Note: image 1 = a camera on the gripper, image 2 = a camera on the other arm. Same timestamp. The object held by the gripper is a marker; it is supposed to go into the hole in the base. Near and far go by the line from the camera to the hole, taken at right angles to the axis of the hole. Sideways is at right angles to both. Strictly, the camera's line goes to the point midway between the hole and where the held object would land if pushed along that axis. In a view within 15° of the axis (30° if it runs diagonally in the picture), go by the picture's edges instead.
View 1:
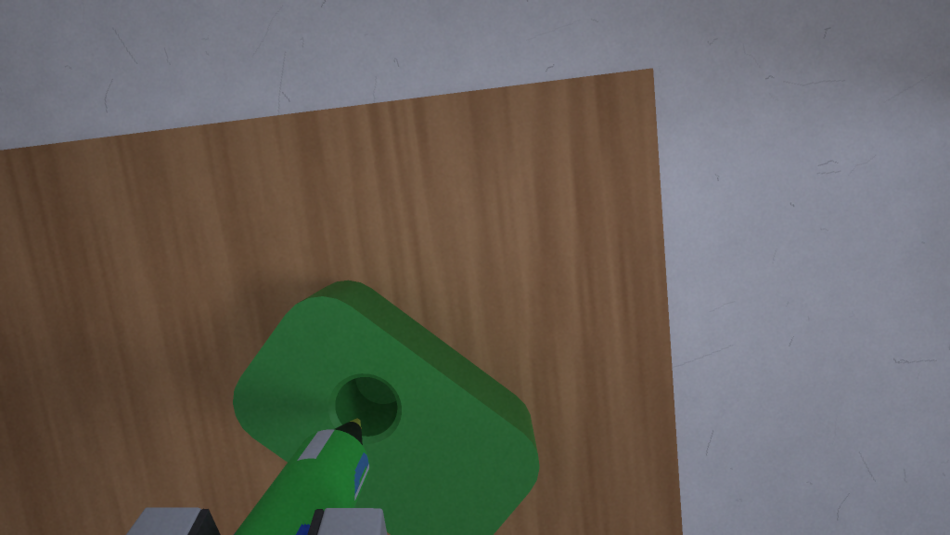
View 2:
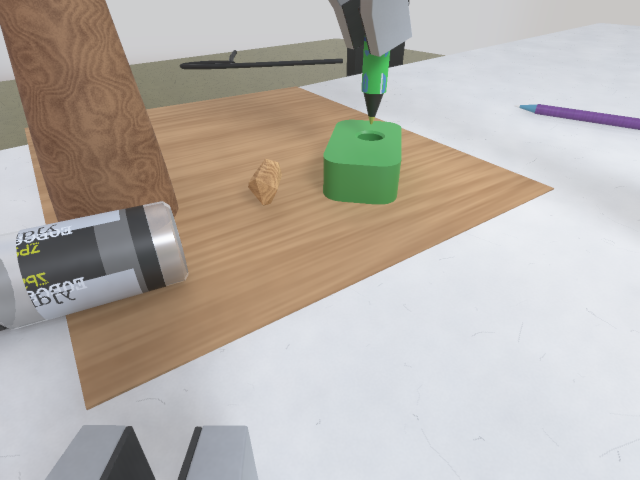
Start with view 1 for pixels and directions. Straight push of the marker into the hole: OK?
Yes. It's lined up and straight, so guide it straight in.
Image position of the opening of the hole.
[364, 409]
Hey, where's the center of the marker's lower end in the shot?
[357, 421]
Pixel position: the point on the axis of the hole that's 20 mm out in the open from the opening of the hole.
[342, 448]
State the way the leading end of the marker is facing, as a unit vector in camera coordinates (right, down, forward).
[0.02, -0.14, 0.99]
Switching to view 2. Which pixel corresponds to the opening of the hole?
[370, 135]
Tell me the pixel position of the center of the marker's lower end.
[371, 123]
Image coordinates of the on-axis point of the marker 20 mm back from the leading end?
[373, 90]
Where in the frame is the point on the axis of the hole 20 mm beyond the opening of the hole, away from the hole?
[372, 103]
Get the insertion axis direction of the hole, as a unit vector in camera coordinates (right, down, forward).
[-0.01, 0.83, 0.56]
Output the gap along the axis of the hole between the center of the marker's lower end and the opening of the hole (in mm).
7.3 mm
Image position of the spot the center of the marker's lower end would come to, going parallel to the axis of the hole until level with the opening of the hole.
[370, 135]
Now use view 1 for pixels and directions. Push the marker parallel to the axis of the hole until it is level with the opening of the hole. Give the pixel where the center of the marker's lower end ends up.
[364, 408]
